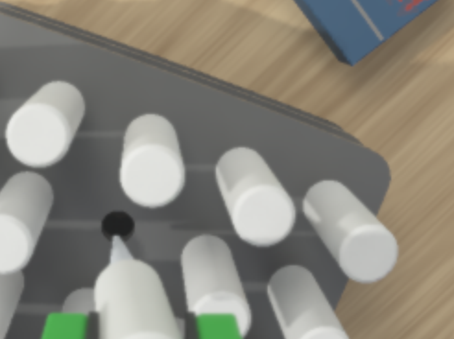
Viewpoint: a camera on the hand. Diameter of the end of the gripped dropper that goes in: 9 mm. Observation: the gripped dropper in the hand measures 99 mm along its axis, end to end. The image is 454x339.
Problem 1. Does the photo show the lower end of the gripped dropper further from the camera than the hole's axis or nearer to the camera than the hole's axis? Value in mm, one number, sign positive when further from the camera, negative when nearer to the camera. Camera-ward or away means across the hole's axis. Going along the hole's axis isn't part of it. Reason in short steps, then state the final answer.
Tip at (116, 238), hole at (117, 227)
Gap along the axis ≈ 12.4 mm
Pushed straight in, it lands at (118, 226)
Its miss has a component of 0.8 px nearer to the camera
Scale that way ≈ 3.41 px/mm
Offset = 0.8 / 3.41 = 0.2 mm
=> -0.2
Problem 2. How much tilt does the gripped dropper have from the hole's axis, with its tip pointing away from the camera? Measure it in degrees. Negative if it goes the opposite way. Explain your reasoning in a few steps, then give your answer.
If it were straight, the gripped dropper would be seen about 17° from end-on
It's seen about 13° from end-on
Its tail end leans 17 - 13 = 4° nearer to the camera, so its tip points further from the camera
=> 4
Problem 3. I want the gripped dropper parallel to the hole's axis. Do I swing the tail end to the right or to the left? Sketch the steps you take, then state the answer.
Tip at (116, 238)
50 mm back along its center line: (128, 290)
If it were straight, that would be at (110, 305)
The difference has a component of 16.6 px to the right
At about 4.73 px/mm, that's 16.6 / 4.73 = 3.5 mm
Its tail end leans asin(3.5 / 50) = 4° that way, so its tip points to the left
=> Left
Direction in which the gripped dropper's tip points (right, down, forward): [-0.08, -0.20, 0.98]
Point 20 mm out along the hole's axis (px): (115, 247)
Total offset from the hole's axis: 0.2 mm
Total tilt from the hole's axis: 6°
